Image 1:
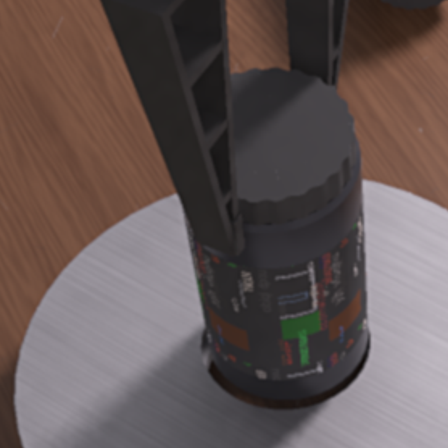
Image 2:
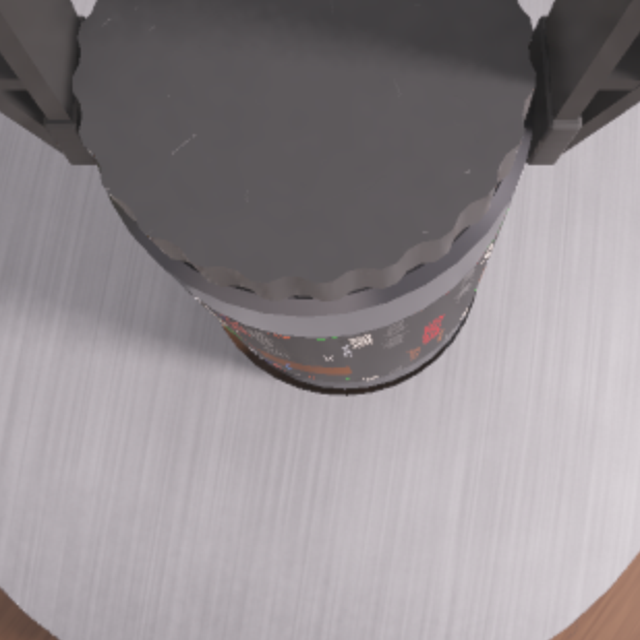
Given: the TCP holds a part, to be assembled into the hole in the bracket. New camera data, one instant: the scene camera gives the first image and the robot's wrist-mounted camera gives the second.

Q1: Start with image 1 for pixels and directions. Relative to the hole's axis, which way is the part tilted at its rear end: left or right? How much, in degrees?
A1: 2.1 deg left
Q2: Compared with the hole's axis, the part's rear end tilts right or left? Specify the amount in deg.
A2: 2.1 deg left
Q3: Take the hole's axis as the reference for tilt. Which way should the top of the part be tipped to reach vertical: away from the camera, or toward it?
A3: away
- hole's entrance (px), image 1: (285, 341)
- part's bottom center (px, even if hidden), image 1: (288, 334)
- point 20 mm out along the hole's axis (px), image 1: (284, 309)
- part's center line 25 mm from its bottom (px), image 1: (284, 297)
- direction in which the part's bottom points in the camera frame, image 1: [0.03, 0.57, 0.82]
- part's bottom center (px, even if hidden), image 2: (346, 258)
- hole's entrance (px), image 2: (342, 258)
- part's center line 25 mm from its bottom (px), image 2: (340, 232)
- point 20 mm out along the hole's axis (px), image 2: (345, 237)
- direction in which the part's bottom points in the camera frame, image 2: [0.08, 0.28, 0.96]
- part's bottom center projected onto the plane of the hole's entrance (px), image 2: (346, 261)
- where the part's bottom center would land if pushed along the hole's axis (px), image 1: (288, 340)
